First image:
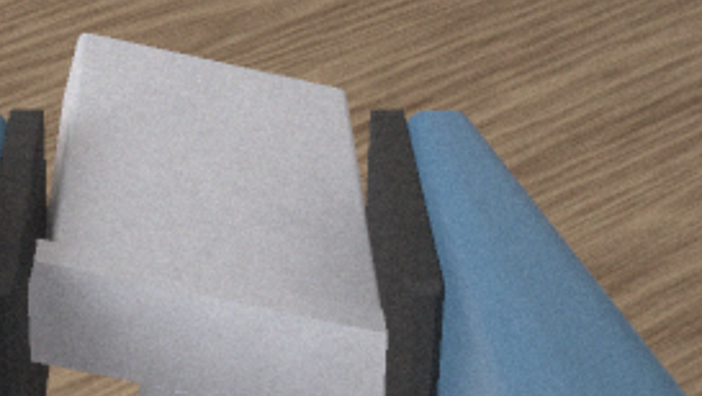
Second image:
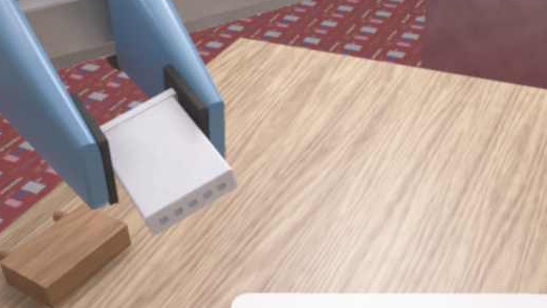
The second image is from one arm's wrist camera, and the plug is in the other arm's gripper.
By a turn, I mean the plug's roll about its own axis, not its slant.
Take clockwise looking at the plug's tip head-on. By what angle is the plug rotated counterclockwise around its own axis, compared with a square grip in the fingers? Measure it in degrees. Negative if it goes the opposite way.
13.9

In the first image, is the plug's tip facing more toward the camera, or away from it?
away

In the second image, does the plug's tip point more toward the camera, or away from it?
toward
